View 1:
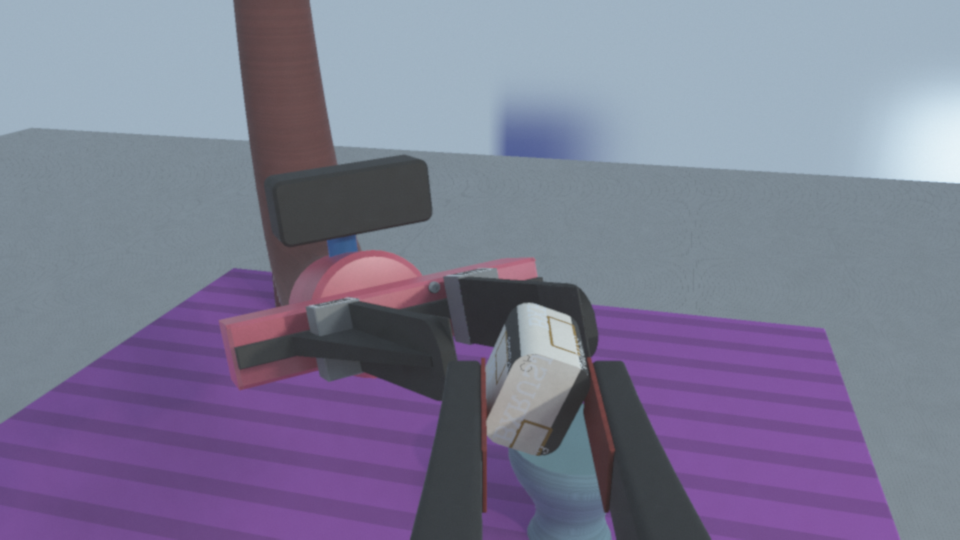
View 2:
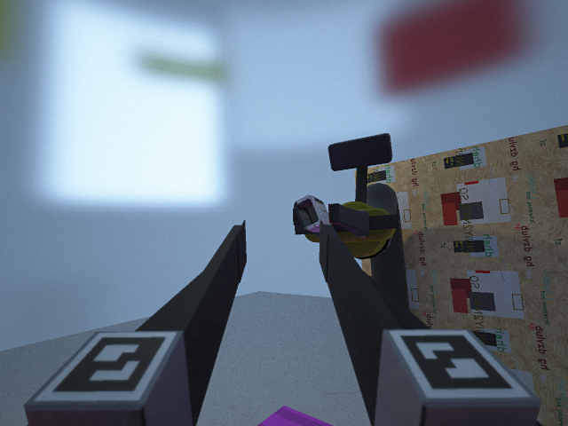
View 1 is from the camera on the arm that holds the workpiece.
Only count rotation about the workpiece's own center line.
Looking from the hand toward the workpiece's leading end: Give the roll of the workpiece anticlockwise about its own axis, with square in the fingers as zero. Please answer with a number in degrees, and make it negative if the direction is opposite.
-21
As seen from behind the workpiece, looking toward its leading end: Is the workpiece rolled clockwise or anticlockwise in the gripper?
clockwise
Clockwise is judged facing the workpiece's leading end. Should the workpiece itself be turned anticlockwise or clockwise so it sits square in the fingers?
clockwise
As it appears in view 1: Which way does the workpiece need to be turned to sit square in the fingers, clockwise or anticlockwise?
anticlockwise
